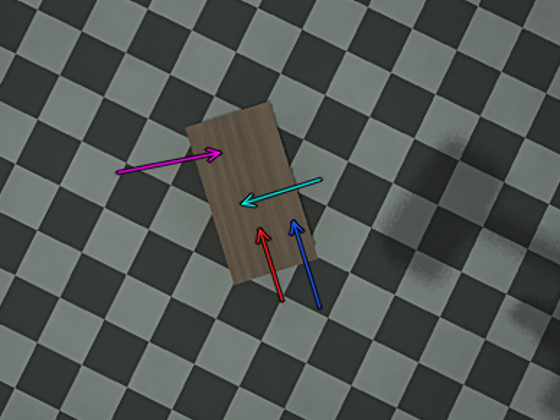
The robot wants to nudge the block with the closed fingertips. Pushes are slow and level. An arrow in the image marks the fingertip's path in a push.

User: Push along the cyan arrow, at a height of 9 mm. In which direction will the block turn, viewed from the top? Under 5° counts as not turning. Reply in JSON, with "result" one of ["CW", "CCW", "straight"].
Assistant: {"result": "CW"}
